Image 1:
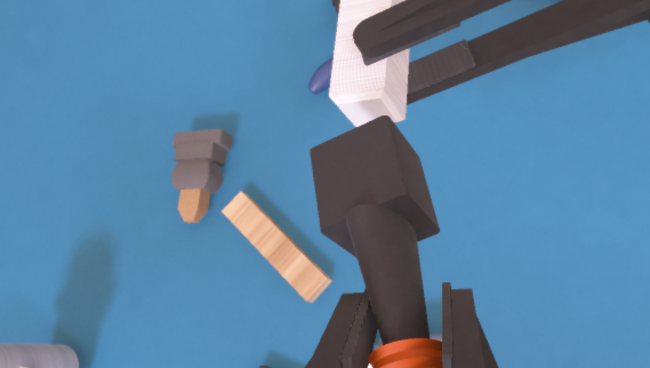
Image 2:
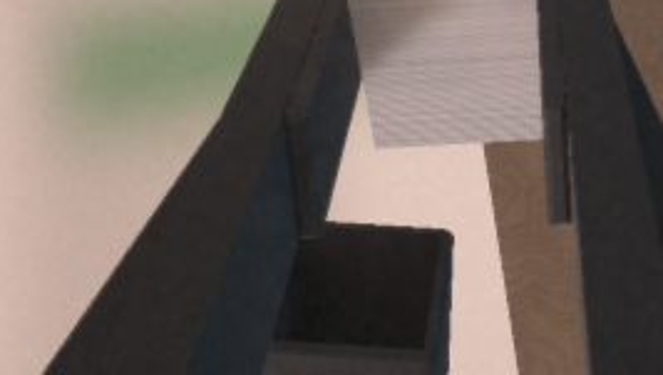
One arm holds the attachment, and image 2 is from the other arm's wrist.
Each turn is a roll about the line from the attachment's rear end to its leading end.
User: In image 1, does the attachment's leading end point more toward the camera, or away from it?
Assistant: Away

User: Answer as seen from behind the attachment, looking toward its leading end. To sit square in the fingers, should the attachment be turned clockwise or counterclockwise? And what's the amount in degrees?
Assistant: Clockwise, 19°

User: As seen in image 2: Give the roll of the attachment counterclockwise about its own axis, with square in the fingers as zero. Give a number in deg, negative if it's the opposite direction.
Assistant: -19

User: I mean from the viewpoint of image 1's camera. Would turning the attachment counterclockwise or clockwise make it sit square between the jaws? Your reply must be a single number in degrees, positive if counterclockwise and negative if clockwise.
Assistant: -19

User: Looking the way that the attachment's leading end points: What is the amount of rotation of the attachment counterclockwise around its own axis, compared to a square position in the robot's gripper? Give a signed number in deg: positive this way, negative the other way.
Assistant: 19
